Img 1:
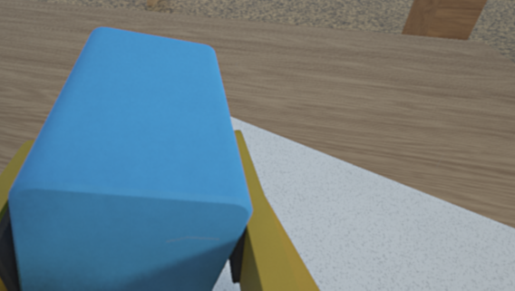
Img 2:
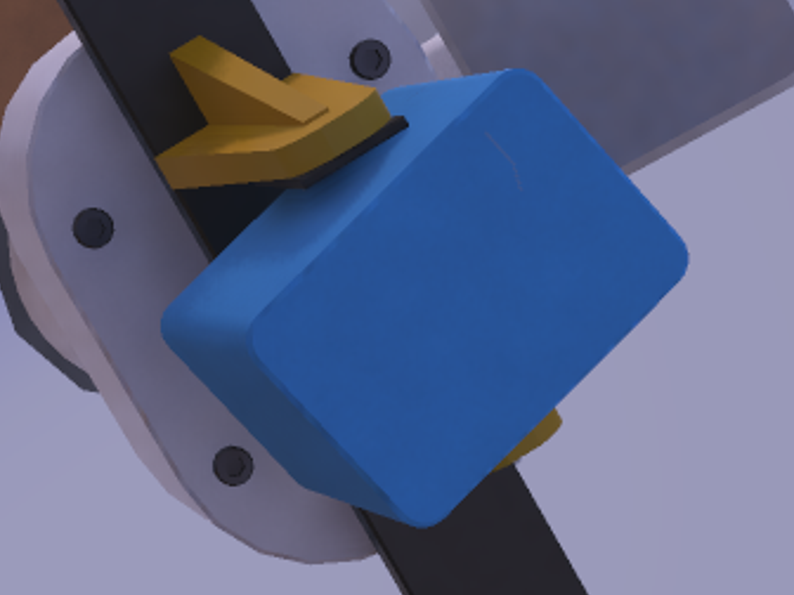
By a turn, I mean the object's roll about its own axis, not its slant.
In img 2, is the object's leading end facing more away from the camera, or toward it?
Toward
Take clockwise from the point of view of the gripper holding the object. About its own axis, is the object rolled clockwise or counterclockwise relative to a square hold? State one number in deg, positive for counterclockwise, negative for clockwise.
-12.8
